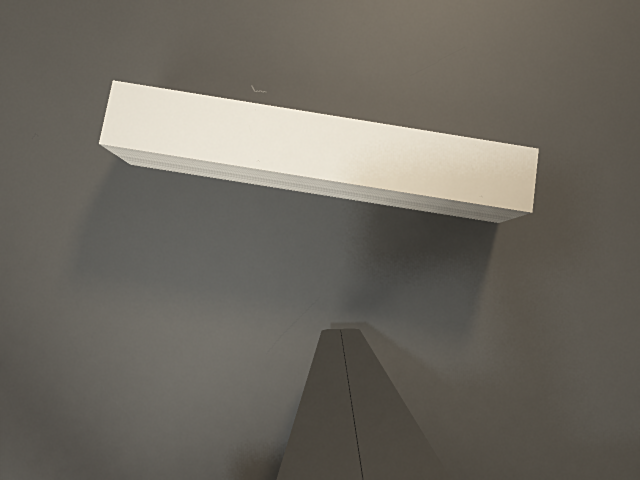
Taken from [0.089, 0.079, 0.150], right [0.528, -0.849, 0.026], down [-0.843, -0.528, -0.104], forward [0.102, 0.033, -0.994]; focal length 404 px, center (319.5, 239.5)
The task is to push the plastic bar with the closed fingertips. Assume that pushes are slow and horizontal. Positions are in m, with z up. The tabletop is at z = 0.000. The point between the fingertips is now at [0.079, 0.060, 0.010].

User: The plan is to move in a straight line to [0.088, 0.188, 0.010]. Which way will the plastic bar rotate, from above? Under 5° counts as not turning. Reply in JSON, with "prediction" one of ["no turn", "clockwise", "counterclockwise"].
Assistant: {"prediction": "no turn"}
